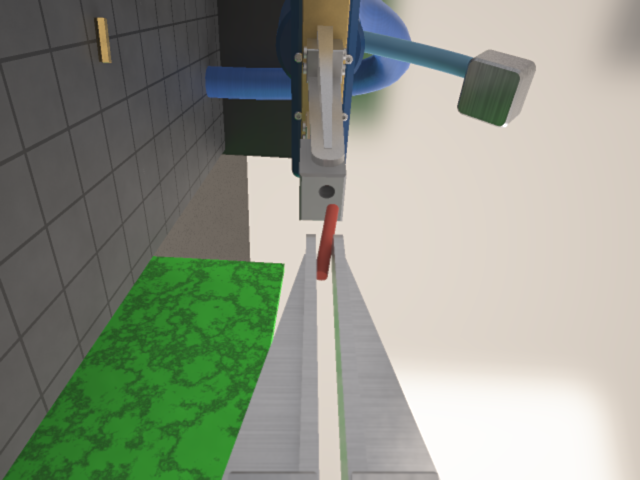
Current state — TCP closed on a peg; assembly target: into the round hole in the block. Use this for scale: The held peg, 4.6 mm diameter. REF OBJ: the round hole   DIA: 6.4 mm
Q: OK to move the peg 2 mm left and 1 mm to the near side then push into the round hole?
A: Not yet. Tilt the peg's rear end 9° right and 3° to the near side, pivoting on its tip. Then make that move, and push it straight in.
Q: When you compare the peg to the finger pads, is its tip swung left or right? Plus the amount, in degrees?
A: Right, 9°
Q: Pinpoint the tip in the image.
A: (332, 208)
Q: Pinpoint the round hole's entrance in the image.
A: (326, 191)
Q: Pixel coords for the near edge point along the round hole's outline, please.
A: (326, 185)
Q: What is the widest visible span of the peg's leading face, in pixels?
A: 12 px
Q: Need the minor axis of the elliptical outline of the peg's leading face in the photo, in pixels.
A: 9 px
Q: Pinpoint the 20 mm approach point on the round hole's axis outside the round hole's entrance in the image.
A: (328, 225)
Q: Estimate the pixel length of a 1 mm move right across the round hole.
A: 2.6
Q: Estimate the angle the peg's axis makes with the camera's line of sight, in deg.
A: 42°
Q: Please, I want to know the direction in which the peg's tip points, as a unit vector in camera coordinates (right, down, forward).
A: [0.14, -0.71, 0.69]
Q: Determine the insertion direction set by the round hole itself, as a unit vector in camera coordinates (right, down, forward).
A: [-0.01, -0.67, 0.74]
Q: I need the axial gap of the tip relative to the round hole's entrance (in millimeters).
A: 9 mm
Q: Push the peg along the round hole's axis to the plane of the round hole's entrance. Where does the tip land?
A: (331, 194)
